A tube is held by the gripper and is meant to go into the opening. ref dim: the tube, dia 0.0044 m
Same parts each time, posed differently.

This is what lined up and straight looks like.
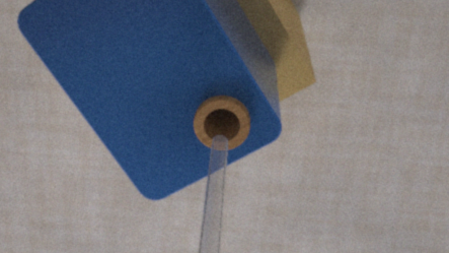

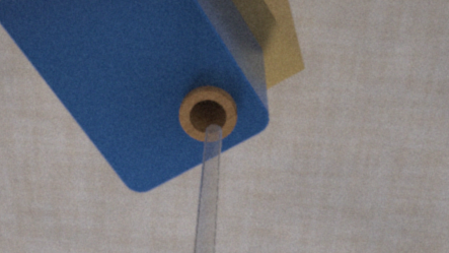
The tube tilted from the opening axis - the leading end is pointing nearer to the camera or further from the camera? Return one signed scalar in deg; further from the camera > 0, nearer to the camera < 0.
0
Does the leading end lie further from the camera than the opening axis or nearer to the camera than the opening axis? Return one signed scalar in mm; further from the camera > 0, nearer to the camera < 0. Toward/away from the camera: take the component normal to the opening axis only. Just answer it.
0.5
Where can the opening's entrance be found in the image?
(207, 116)

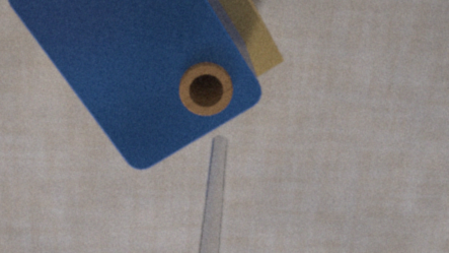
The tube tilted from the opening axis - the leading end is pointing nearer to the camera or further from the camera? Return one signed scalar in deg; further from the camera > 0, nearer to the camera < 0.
-2
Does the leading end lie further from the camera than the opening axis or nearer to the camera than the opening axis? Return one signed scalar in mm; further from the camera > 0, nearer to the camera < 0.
6.8
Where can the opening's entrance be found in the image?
(206, 90)

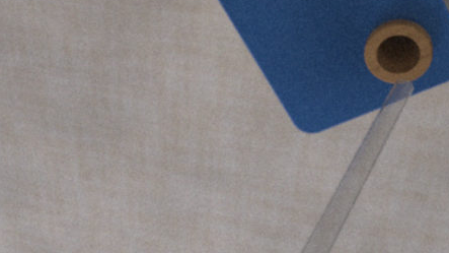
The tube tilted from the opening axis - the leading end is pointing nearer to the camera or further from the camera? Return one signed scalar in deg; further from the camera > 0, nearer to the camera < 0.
-5
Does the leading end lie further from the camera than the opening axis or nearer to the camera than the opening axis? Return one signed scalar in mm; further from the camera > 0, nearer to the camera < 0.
3.3
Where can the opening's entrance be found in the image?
(398, 54)

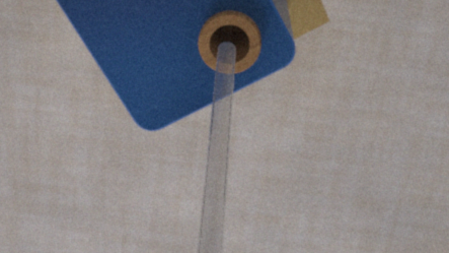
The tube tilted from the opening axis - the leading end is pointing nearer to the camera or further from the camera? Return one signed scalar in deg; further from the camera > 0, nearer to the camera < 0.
-16
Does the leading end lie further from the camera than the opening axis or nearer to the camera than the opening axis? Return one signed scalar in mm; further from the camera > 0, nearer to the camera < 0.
-0.9
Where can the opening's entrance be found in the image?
(229, 44)

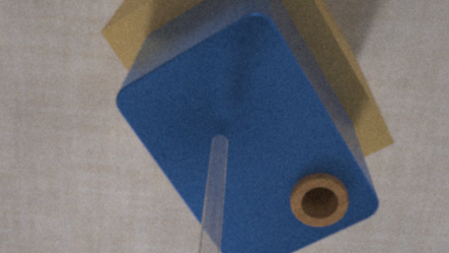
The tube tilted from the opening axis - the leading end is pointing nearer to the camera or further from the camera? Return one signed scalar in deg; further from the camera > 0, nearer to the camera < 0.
0
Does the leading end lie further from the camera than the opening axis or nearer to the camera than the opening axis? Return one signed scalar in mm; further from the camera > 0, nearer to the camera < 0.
-21.9
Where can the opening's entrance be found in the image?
(319, 203)

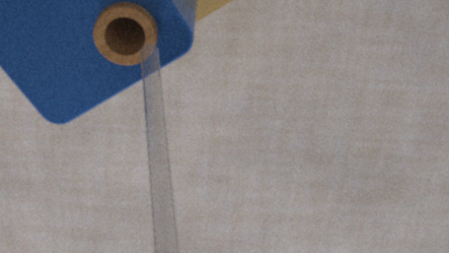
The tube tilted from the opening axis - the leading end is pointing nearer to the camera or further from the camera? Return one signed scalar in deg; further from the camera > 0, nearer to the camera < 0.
-8
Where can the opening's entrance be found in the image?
(124, 36)

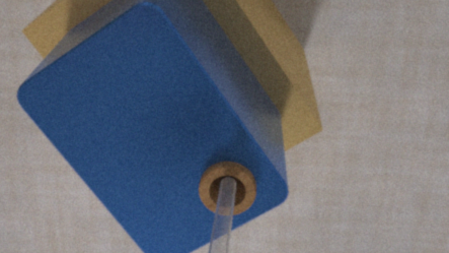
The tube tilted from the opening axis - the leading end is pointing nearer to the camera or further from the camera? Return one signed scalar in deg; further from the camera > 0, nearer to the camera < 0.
7
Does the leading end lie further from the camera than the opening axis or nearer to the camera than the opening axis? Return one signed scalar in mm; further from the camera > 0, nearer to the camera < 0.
-3.1
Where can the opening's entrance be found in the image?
(227, 191)
